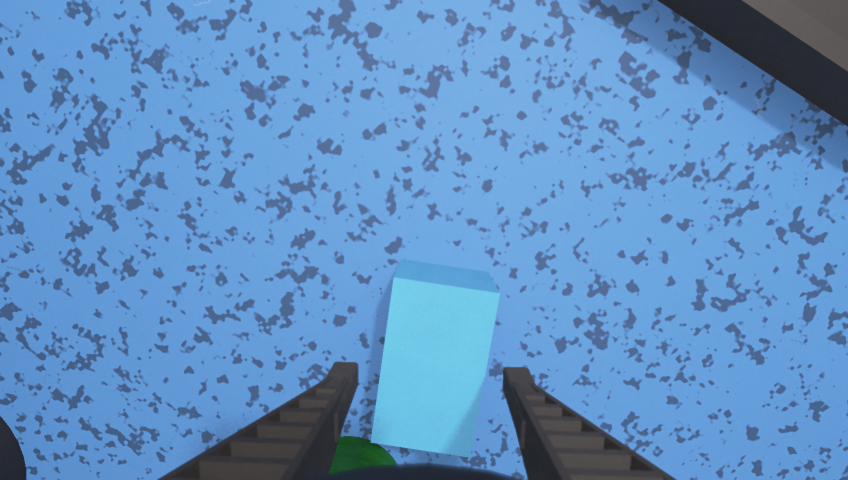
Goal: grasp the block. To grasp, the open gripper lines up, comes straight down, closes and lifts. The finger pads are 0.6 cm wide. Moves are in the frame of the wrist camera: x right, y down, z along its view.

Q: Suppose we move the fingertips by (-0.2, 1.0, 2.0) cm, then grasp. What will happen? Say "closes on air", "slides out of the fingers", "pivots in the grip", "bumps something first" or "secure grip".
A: secure grip

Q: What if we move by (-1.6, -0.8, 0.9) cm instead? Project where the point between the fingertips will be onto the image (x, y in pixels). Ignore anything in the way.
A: (385, 344)

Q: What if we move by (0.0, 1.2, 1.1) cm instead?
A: (428, 398)

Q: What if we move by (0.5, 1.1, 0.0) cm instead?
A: (445, 410)

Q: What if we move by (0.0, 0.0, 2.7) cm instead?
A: (429, 354)

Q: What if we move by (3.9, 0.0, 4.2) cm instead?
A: (519, 345)

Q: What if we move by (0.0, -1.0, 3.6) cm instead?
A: (428, 323)
